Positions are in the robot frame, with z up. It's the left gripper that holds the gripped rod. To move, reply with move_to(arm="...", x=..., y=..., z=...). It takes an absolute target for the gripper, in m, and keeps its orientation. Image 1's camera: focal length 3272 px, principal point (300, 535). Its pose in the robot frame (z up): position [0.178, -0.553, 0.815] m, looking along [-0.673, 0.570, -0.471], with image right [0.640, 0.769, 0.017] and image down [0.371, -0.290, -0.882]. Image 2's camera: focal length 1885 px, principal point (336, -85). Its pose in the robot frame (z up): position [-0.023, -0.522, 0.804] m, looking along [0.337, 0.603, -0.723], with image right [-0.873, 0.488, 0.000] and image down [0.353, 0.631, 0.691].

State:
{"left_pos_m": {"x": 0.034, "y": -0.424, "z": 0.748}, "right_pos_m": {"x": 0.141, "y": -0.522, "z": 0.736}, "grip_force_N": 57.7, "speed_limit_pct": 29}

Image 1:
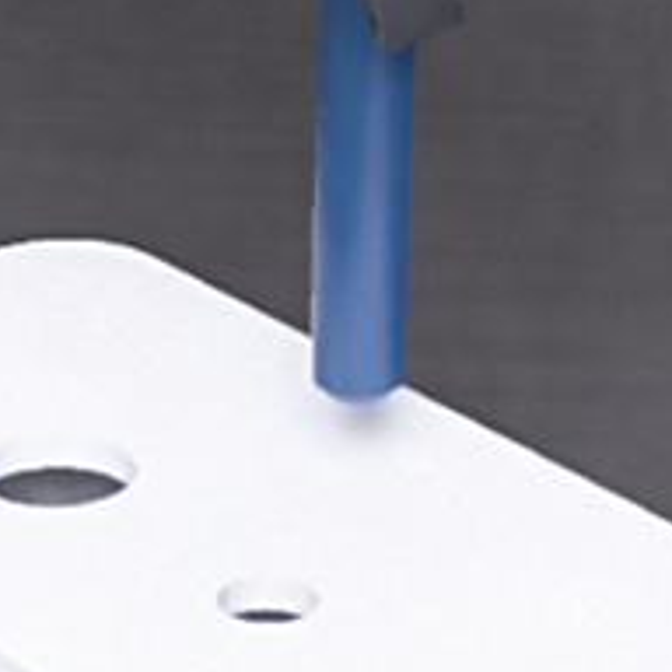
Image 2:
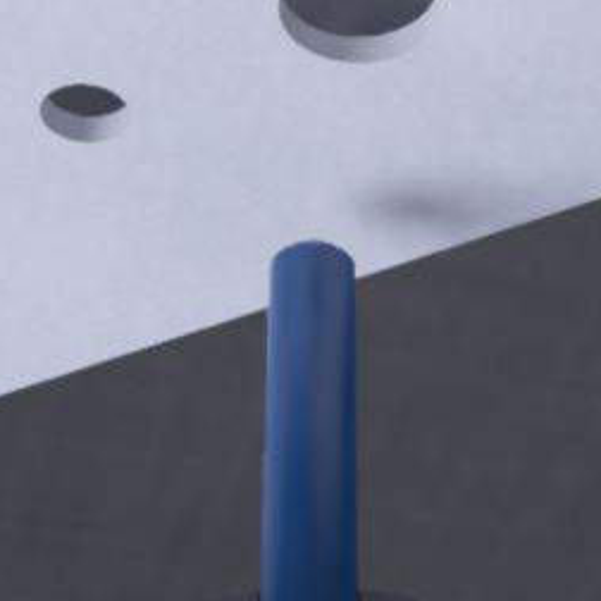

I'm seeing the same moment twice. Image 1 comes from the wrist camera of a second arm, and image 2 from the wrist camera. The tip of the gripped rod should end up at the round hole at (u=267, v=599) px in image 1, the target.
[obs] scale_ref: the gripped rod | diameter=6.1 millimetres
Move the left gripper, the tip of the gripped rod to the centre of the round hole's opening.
move_to(arm="left", x=0.044, y=-0.439, z=0.742)
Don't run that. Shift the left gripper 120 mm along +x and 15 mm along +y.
move_to(arm="left", x=0.154, y=-0.409, z=0.748)
